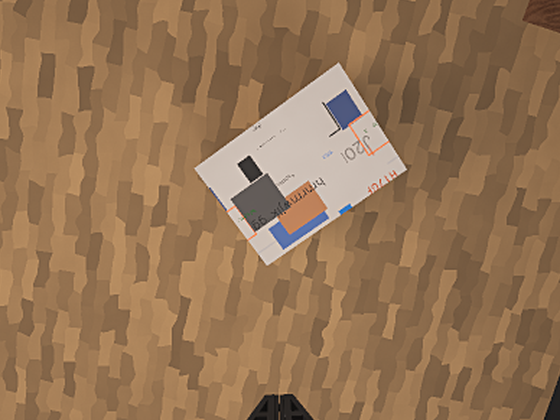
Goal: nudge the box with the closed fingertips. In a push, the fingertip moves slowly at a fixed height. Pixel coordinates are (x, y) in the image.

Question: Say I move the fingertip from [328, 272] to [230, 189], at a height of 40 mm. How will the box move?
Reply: It slides, and turns clockwise by about 45° (seen from above).
